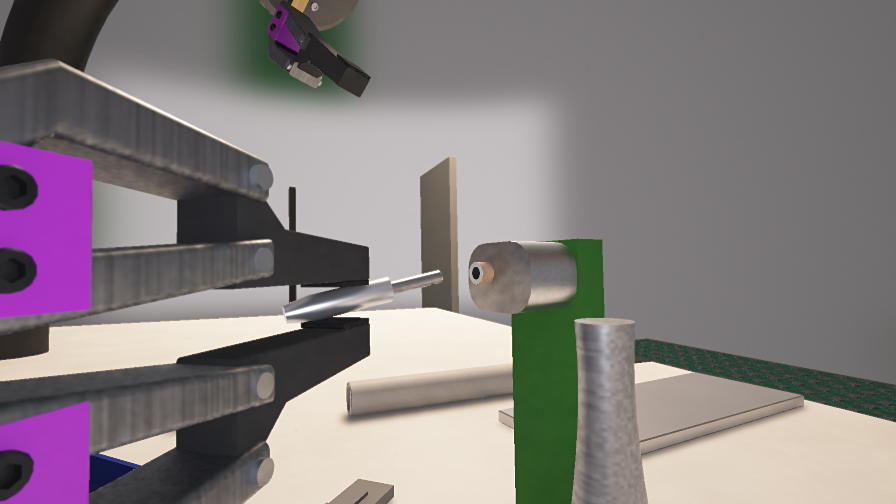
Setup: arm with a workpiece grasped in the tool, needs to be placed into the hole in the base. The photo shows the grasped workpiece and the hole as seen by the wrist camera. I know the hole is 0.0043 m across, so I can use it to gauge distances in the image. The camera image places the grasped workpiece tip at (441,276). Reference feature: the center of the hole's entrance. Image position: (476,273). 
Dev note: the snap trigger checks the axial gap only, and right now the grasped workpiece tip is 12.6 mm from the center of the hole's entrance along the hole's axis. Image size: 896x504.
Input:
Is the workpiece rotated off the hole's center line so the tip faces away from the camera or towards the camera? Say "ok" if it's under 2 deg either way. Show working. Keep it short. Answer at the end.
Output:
If it were straight, the workpiece would be seen about 57° from end-on
It's seen about 64° from end-on
Its back end leans 64 - 57 = 7° away from the camera, so its tip points towards the camera
Final answer: Towards
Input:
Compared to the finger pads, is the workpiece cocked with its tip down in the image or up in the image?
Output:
Up
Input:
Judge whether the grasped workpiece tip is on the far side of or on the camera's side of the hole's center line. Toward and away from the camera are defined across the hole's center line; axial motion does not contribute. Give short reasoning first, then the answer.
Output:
Tip at (441,276), hole at (476,273)
Gap along the axis ≈ 12.6 mm
Pushed straight in, it lands at (472,275)
Its miss has a component of 3.7 px away from the camera
Scale that way ≈ 1.82 px/mm
Offset = 3.7 / 1.82 = 2.0 mm
Final answer: Far side
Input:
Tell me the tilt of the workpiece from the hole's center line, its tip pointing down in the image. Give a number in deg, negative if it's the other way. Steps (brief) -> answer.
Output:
Tip at (441,276)
30 mm back along its center line: (350,298)
If it were straight, that would be at (351,278)
The difference has a component of 20.1 px down in the image
At about 3.52 px/mm, that's 20.1 / 3.52 = 5.7 mm
Its back end leans asin(5.7 / 30) = 11° that way, so its tip points up in the image
Final answer: -11
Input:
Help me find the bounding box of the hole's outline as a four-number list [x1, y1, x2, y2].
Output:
[472, 266, 479, 279]
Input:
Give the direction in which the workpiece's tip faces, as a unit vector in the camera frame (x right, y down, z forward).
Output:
[0.87, -0.19, 0.46]
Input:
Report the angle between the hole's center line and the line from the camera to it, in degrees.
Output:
52
